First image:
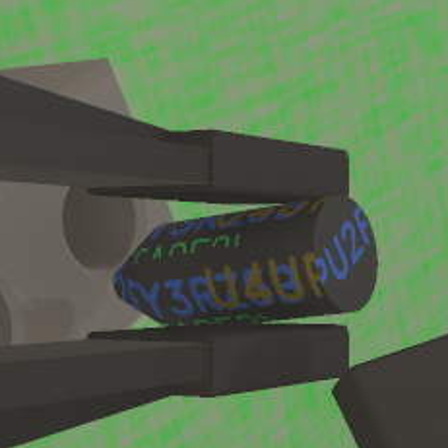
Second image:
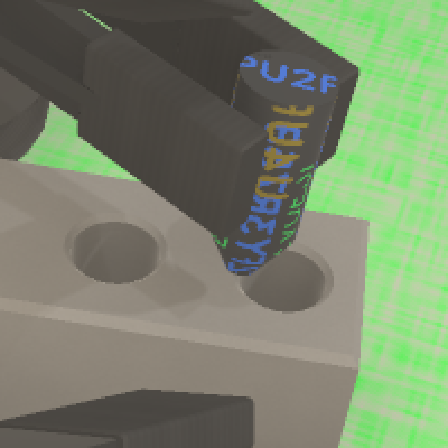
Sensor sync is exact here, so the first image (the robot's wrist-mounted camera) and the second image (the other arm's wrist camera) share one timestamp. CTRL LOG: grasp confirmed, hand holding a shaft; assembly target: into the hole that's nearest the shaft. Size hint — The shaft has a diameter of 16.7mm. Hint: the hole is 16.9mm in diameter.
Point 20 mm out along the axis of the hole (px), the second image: (298, 197)
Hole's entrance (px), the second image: (283, 275)
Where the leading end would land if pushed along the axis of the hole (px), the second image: (235, 293)

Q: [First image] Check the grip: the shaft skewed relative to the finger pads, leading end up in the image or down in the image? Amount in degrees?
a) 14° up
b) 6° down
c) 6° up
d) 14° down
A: b
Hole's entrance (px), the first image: (106, 219)
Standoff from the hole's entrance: 7.4 mm
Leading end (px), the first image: (126, 284)
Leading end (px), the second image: (240, 265)

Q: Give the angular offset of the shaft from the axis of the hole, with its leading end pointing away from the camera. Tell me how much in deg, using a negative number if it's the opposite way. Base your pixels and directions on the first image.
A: -1
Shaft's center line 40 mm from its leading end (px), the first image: (340, 254)
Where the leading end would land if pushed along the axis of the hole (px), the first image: (91, 283)

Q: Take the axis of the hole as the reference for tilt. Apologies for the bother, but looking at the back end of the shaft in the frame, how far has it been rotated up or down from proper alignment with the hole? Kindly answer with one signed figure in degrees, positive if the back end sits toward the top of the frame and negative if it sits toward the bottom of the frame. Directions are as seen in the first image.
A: +6°

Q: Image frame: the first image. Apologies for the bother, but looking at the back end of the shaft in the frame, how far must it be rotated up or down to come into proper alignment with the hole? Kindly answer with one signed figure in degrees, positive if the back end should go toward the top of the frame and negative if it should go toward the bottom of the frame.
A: -6°
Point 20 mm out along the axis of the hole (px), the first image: (202, 217)
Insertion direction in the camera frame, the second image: [-0.14, 0.74, 0.66]

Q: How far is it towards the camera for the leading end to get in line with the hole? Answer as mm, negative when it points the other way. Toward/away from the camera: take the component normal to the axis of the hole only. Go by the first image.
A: -3.5

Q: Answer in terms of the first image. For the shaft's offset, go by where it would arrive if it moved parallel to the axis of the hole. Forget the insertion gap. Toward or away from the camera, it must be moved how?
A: Away from the camera
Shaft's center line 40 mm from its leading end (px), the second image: (288, 82)
